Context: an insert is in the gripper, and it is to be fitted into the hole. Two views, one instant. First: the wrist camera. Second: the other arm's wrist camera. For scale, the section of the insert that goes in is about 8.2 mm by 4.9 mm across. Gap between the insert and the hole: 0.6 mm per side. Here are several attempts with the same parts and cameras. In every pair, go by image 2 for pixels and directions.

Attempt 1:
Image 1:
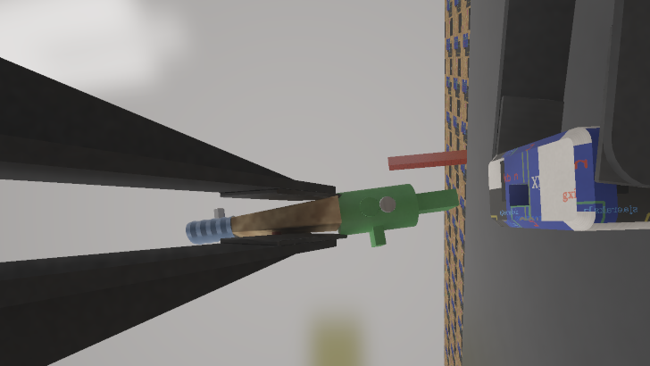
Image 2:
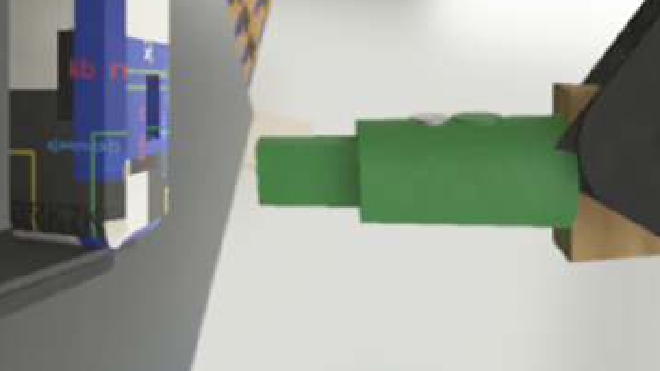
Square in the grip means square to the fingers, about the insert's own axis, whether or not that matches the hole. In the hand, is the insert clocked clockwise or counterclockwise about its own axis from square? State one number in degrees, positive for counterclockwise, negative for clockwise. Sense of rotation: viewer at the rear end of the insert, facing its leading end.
+9
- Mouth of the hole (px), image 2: [153, 107]
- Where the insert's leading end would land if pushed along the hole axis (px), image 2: [154, 165]
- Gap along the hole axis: 14 mm

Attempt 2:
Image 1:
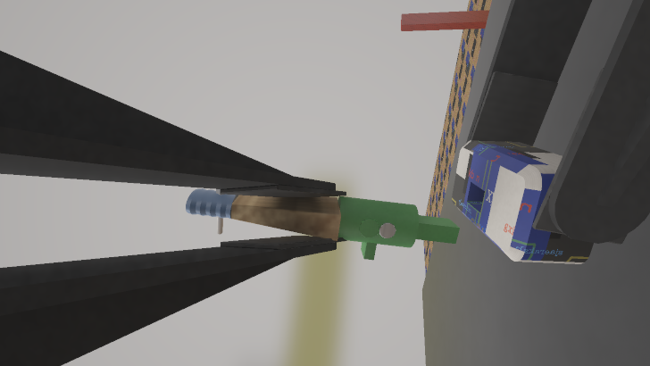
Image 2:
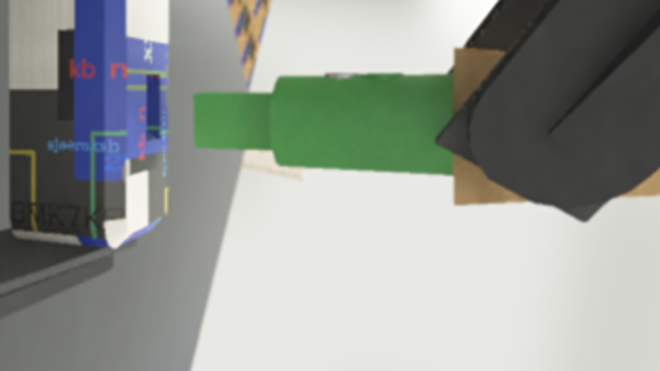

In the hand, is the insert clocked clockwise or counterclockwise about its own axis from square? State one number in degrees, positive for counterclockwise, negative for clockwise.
-18
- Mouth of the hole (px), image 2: [153, 107]
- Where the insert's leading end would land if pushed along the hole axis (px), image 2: [176, 118]
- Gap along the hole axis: 4 mm

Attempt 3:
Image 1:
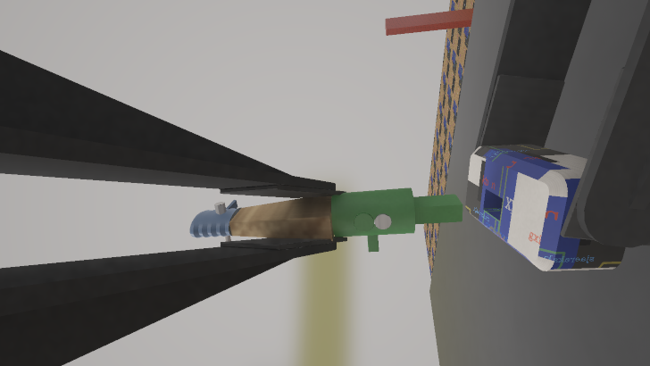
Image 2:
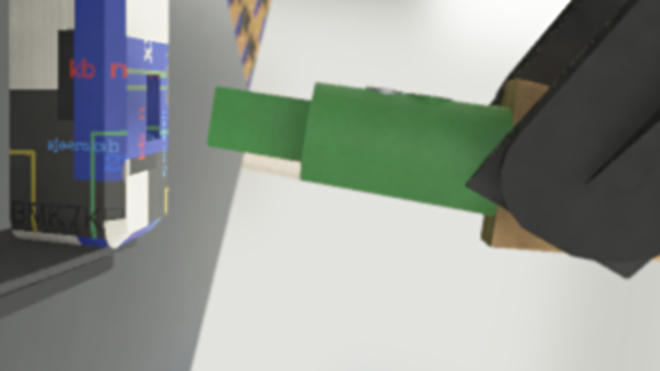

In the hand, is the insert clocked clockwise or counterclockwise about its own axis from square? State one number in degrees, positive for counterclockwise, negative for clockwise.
-23
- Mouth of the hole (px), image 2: [153, 107]
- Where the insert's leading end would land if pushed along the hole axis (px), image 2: [155, 115]
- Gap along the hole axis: 8 mm
